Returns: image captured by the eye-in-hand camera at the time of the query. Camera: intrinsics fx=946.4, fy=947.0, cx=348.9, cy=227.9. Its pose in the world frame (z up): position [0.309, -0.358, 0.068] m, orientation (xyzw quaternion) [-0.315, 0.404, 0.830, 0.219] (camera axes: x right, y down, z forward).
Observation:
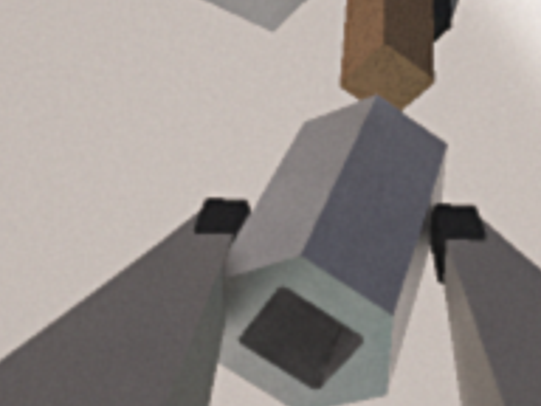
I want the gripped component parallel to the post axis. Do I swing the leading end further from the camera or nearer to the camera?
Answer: nearer
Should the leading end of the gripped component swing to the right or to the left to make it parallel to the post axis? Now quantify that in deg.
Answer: 11° left
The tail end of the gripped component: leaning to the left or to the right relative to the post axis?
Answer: left
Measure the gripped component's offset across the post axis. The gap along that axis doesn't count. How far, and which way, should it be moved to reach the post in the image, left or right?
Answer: 1.9 mm right
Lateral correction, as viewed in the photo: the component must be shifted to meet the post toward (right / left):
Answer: Right
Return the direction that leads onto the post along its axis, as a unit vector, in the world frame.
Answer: [0.19, 0.98, -0.10]
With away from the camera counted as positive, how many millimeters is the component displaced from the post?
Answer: 2.3 mm
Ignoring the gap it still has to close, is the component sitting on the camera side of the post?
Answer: No
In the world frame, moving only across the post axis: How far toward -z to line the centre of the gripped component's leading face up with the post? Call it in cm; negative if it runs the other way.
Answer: +0.29
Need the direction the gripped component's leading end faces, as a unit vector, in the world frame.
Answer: [-0.10, 0.99, -0.09]
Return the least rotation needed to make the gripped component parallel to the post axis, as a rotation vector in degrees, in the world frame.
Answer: [-1, -2, -16]
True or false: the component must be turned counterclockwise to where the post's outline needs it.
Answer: False
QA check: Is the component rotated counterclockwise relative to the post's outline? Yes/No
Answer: Yes
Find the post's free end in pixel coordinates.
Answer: [386, 83]
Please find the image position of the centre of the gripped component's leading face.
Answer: [373, 167]
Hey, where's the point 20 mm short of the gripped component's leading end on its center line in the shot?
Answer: [344, 235]
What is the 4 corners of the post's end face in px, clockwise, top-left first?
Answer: [337, 85], [383, 42], [437, 81], [389, 121]
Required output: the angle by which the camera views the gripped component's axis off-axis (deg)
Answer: 34
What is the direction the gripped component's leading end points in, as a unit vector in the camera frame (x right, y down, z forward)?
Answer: [0.24, -0.56, 0.79]
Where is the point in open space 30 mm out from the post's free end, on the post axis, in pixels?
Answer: [383, 203]
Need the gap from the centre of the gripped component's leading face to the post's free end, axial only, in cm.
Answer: 1.96
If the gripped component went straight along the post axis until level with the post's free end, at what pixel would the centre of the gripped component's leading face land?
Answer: [376, 93]
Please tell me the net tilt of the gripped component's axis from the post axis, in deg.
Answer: 16
